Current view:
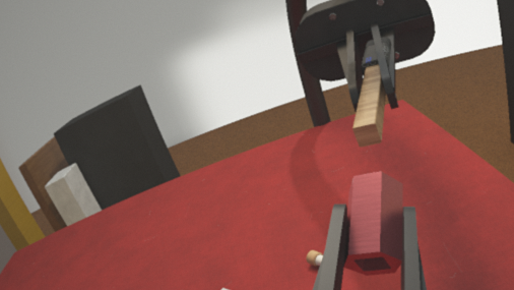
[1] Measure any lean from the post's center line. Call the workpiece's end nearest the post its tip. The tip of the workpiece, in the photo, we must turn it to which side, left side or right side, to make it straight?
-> right

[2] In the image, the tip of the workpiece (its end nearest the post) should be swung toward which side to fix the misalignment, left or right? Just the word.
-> right

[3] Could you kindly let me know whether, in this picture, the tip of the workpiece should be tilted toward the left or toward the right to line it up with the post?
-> The tip should be tilted toward the right.

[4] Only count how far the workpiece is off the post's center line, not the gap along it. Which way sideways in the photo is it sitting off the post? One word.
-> right

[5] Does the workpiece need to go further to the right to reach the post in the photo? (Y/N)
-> N

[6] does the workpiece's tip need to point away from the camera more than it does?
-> yes

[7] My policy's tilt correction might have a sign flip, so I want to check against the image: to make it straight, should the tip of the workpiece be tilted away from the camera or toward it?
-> The tip should be tilted away from the camera.

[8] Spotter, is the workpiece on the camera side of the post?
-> No

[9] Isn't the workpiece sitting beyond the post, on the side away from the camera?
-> Yes
